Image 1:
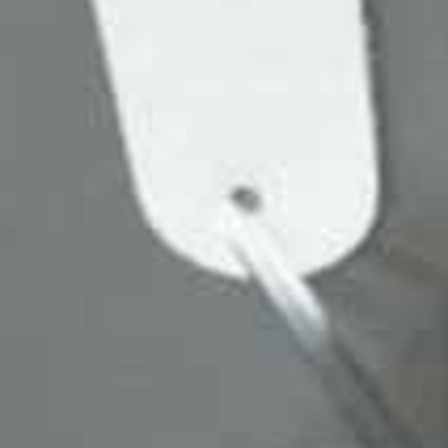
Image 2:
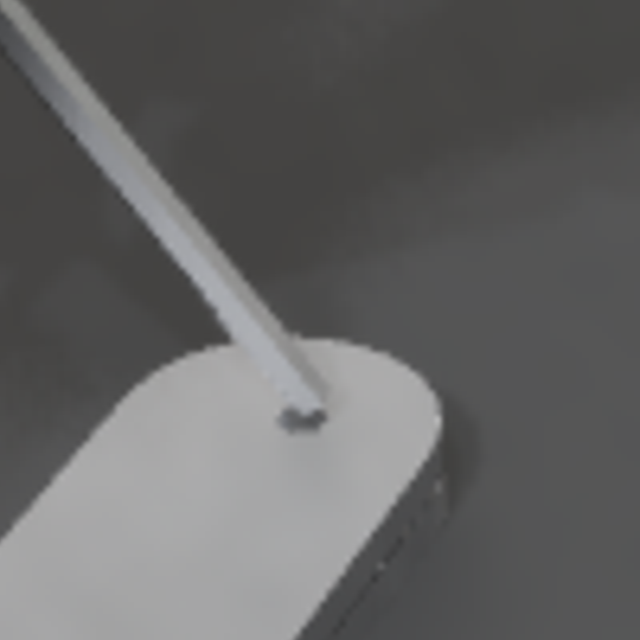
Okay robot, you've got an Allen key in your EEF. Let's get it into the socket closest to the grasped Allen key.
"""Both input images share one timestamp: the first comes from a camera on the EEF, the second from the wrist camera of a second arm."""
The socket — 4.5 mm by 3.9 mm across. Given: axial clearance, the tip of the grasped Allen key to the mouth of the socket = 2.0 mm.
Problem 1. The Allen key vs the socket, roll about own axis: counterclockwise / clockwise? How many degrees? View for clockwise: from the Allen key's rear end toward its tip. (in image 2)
Unclear from this view: probably between 9° clockwise and 25° counterclockwise. I'd look again from closer, or from another side.

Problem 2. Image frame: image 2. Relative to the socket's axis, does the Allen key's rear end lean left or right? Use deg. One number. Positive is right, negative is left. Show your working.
Tip at [314, 401]
30 mm back along its center line: [92, 128]
If it were straight, that would be at [287, 70]
The difference has a component of 200.5 px left
At about 13.32 px/mm, that's 200.5 / 13.32 = 15.1 mm
Its rear end leans asin(15.1 / 30) = 30° that way, so its tip points right
=> -30
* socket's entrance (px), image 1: [245, 201]
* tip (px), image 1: [229, 212]
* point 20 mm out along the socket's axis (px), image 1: [210, 338]
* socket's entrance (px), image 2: [301, 419]
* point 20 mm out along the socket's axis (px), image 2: [284, 204]
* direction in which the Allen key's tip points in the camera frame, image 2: [0.52, 0.69, 0.51]
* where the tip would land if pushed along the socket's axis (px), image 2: [316, 423]
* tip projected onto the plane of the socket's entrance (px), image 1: [233, 200]
